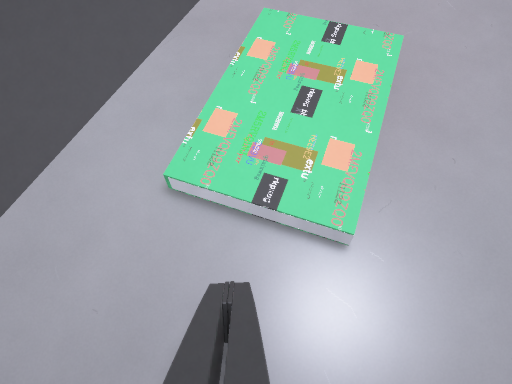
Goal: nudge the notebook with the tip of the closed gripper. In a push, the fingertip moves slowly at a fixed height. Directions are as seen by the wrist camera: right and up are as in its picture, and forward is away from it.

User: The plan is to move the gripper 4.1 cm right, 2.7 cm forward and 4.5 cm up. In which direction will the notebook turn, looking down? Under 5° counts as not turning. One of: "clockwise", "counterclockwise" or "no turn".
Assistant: counterclockwise
